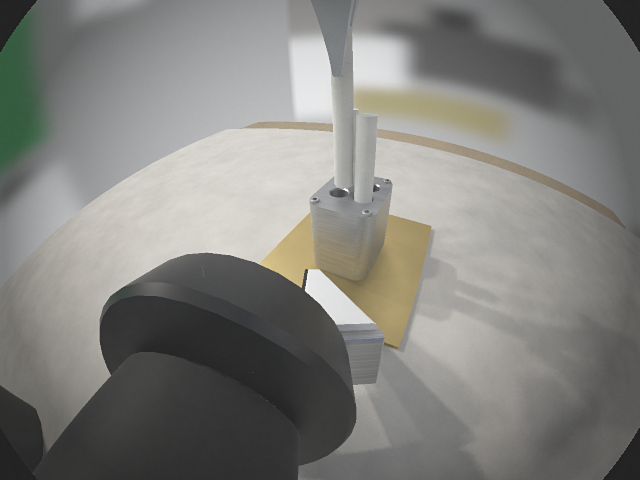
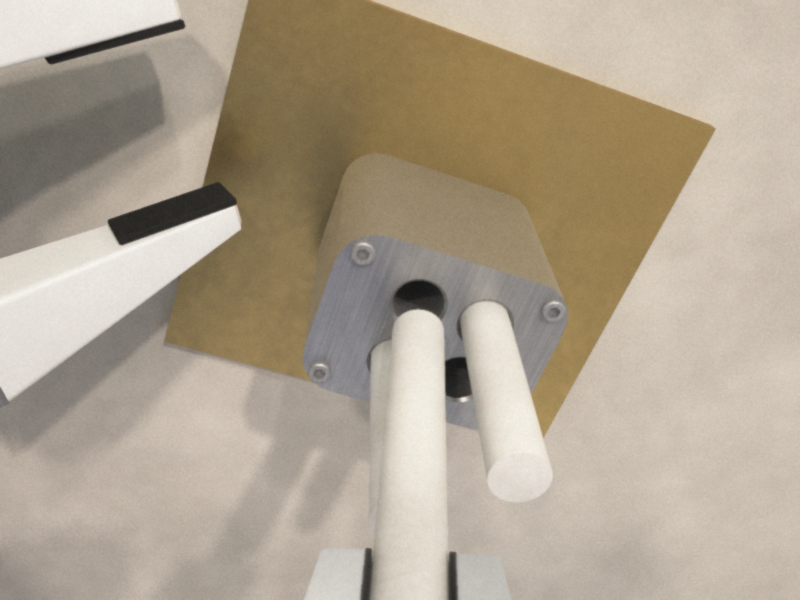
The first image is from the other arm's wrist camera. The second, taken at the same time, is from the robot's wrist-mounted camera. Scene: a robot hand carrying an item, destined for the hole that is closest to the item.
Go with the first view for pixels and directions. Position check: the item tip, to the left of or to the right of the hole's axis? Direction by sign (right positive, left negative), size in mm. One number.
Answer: +3.0

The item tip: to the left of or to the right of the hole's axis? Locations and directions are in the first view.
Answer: right

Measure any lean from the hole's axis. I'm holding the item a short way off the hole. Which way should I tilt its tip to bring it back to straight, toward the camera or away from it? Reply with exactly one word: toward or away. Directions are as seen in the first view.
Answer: toward

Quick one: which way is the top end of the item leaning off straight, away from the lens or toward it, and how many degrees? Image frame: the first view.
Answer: Toward the lens, 4°

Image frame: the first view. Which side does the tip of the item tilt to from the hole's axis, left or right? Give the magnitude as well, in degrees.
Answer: 0°

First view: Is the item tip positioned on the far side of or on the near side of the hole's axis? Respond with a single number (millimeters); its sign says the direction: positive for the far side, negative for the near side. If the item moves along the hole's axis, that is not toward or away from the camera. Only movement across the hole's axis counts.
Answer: -0.6

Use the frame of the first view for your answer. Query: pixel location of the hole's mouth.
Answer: (339, 192)

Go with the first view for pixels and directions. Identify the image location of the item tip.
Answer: (343, 184)

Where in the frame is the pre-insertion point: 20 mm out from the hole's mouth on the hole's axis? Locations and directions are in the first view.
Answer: (339, 165)

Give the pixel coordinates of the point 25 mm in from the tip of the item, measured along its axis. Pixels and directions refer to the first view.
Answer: (343, 150)

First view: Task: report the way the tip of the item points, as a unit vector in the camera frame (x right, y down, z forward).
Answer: [0.06, 0.72, 0.69]

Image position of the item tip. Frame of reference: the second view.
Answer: (418, 329)

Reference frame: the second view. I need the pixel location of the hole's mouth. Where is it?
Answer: (418, 305)

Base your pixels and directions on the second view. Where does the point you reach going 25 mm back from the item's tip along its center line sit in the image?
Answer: (416, 392)

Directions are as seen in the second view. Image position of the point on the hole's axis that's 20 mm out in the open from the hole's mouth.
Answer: (422, 350)

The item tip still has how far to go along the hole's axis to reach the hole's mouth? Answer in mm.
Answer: 6.4 mm

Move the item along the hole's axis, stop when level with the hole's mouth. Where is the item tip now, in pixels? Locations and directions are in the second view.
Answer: (417, 315)

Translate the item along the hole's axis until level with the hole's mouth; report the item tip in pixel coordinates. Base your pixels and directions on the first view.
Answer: (343, 192)
